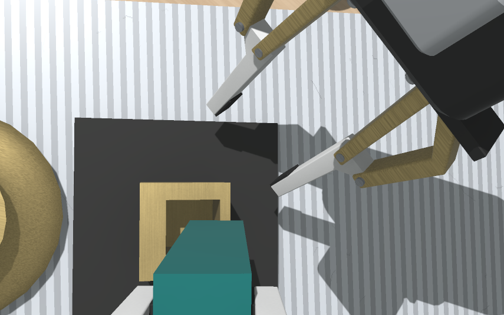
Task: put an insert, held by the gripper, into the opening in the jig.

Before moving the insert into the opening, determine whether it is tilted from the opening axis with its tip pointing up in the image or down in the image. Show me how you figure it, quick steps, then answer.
Tip at (216, 246)
50 mm back along its center line: (212, 268)
If it were straight, that would be at (232, 262)
The difference has a component of 5.2 px down in the image
At about 2.33 px/mm, that's 5.2 / 2.33 = 2.2 mm
Its tail end leans asin(2.2 / 50) = 3° that way, so its tip points up in the image
Answer: up

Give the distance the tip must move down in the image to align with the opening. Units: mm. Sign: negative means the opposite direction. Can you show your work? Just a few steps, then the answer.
Tip at (216, 246), opening at (193, 226)
Gap along the axis ≈ 4.1 mm
Pushed straight in, it lands at (215, 245)
Its miss has a component of 19.4 px down in the image
Scale that way ≈ 1.86 px/mm
Offset = 19.4 / 1.86 = 10.4 mm
Answer: -10.4

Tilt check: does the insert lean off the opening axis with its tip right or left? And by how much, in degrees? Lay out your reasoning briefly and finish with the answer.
Tip at (216, 246)
50 mm back along its center line: (212, 268)
If it were straight, that would be at (232, 262)
The difference has a component of 19.9 px left
At about 2.3 px/mm, that's 19.9 / 2.3 = 8.7 mm
Its tail end leans asin(8.7 / 50) = 10° that way, so its tip points right
Answer: right, 10°
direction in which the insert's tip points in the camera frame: [-0.06, -0.02, 1.00]
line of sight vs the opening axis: 8°
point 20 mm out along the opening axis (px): (197, 230)
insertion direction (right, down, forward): [-0.23, 0.03, 0.97]
